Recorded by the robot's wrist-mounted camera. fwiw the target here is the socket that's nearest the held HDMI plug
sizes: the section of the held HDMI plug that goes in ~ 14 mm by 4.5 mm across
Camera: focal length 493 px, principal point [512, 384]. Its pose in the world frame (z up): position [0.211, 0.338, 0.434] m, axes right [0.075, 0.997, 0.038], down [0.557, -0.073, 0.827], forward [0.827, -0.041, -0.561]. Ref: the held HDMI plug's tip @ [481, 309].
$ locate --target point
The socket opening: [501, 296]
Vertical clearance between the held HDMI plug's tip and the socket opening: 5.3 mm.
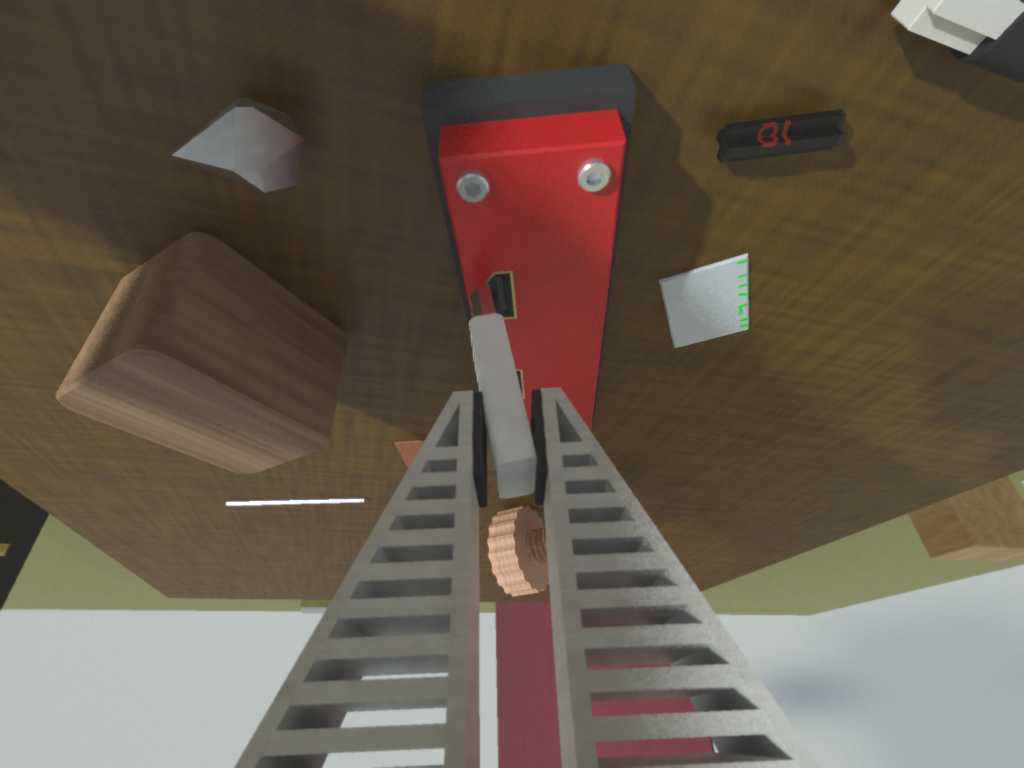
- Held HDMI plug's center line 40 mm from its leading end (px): [514, 465]
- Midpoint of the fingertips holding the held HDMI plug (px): [507, 411]
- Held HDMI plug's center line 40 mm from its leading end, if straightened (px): [481, 470]
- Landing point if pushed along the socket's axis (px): [481, 292]
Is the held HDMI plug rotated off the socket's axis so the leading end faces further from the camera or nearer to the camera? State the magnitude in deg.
Further, 1°
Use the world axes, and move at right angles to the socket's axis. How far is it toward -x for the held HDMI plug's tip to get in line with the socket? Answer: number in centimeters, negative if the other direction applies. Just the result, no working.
-0.2
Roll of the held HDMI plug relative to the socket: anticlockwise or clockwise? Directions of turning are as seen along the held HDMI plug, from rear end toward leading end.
Clockwise
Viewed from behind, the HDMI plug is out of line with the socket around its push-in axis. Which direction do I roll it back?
Counterclockwise
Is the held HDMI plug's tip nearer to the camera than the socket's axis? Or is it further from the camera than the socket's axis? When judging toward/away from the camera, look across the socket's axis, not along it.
Nearer
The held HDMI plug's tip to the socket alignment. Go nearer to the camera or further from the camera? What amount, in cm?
Further, 0.2 cm
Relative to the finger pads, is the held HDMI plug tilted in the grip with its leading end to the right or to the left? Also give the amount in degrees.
Left, 9°
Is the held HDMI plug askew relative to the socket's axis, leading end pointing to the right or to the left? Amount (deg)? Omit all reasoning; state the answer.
Left, 9°
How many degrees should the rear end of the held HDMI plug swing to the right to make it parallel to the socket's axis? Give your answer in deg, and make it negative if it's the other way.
-9
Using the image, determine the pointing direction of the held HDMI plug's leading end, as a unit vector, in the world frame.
[0.01, -0.15, -0.99]
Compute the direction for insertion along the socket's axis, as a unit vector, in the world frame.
[0.00, 0.00, -1.00]
